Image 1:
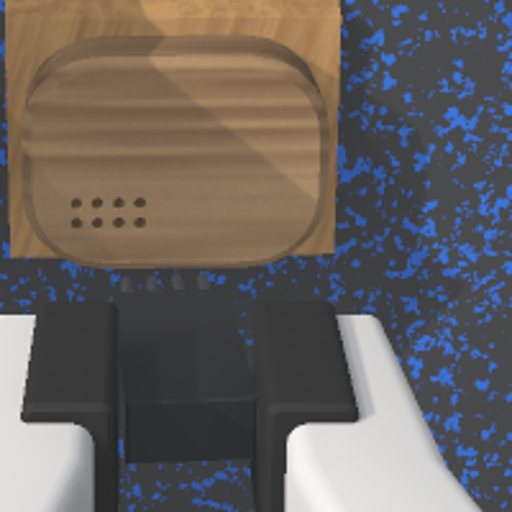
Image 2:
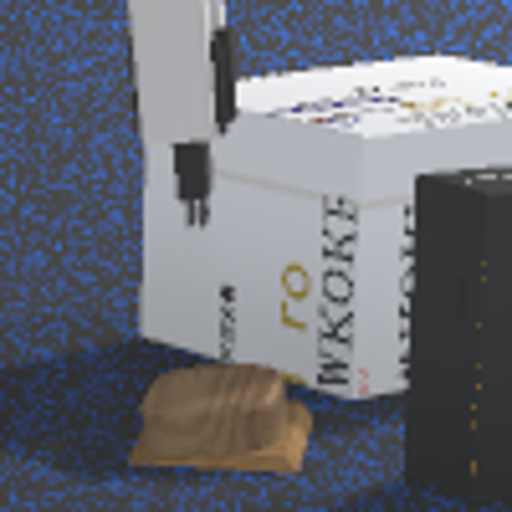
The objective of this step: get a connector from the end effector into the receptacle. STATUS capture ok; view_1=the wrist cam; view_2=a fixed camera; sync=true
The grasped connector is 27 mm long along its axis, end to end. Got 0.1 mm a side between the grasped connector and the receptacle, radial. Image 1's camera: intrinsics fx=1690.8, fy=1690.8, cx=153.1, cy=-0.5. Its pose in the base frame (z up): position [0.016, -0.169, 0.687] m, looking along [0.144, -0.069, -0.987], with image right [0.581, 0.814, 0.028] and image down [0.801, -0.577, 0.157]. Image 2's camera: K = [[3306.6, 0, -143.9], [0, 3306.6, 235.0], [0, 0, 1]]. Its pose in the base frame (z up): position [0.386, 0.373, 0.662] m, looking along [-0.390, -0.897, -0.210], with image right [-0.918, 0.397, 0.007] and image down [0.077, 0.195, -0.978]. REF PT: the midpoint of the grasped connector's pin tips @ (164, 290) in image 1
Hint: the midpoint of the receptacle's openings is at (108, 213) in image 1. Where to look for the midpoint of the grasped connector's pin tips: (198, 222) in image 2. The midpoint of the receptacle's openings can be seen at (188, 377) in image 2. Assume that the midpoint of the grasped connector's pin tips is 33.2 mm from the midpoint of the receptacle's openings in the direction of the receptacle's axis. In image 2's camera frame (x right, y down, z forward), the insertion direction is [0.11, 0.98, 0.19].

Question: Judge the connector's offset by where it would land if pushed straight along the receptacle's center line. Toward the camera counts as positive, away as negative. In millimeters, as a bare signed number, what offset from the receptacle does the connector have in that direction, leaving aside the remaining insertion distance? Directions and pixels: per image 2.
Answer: 6.2
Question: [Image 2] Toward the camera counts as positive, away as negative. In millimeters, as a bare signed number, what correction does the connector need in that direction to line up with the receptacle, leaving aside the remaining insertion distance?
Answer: -6.2
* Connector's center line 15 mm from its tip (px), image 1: (177, 362)
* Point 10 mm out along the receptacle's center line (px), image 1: (108, 248)
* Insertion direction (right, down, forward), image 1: [-0.03, -0.27, 0.96]
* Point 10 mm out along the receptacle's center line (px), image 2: (184, 330)
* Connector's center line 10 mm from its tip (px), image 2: (194, 174)
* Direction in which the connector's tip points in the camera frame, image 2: [0.12, 0.97, 0.23]
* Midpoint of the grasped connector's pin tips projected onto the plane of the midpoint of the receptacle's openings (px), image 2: (213, 382)
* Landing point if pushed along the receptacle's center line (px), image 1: (154, 168)
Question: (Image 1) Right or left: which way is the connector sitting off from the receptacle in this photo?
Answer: right
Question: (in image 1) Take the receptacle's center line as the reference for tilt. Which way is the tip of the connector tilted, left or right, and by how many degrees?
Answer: Left, 3 degrees
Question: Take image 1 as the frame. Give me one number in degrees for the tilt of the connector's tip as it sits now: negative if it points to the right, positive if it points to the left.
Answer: +3°
